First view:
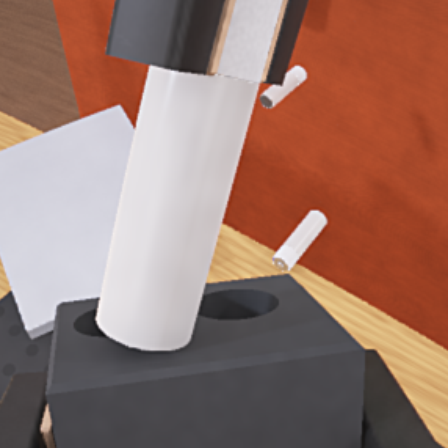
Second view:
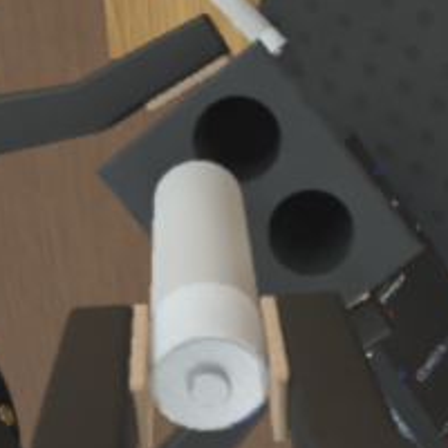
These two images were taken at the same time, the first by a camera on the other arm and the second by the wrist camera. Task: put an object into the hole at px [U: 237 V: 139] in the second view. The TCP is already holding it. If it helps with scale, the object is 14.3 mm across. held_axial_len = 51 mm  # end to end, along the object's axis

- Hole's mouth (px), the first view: [117, 318]
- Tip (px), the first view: [143, 328]
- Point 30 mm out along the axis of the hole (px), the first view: [95, 135]
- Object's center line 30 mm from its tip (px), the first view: [191, 129]
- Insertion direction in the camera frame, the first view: [0.07, 0.91, 0.40]
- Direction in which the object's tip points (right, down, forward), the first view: [-0.24, 0.86, 0.45]
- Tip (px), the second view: [198, 200]
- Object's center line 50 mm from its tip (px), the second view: [209, 385]
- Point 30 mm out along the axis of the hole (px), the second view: [229, 156]
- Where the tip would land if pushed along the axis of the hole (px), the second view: [199, 198]
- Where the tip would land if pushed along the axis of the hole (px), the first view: [145, 341]

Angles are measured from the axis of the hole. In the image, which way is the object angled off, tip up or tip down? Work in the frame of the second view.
Tip up

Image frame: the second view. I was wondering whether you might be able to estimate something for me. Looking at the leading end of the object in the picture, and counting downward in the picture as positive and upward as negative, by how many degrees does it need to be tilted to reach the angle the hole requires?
+18°

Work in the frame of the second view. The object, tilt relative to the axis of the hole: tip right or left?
Left

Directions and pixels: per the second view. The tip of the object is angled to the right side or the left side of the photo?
It is angled to the left side.

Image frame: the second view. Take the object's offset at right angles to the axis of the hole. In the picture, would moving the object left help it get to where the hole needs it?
No

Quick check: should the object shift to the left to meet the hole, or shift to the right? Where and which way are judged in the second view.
It should shift to the right.

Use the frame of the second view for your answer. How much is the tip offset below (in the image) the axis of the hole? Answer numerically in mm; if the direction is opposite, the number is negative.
9.8

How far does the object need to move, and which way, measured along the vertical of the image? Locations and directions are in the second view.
9.8 mm toward the top

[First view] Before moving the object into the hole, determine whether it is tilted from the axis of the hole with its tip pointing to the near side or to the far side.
Far side

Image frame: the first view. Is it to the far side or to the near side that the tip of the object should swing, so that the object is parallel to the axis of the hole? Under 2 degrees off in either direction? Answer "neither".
Near side

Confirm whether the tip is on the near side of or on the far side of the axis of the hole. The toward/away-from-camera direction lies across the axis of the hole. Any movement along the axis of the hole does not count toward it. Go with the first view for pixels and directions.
Near side

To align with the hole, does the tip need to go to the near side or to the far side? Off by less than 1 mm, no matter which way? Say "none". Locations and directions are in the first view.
Far side
